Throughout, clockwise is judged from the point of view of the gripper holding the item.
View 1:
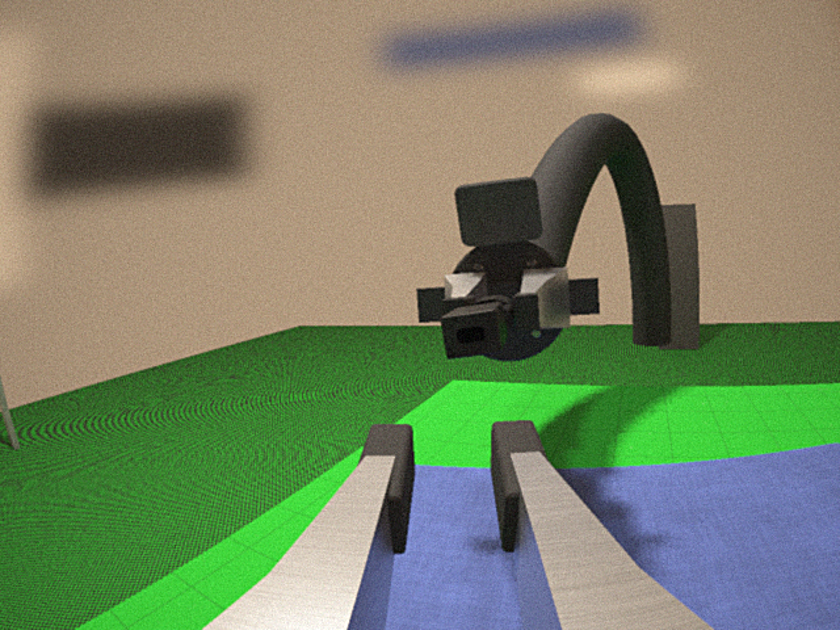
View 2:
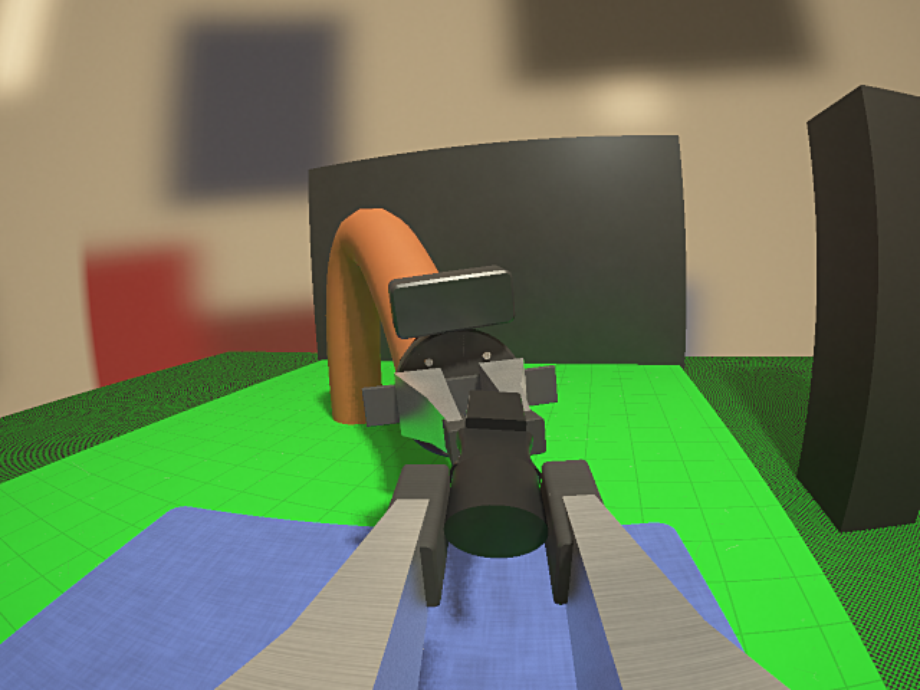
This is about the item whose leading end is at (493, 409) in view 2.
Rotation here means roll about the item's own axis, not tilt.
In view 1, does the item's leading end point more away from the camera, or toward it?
toward
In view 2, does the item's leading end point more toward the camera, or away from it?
away
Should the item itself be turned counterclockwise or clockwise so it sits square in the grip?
counterclockwise
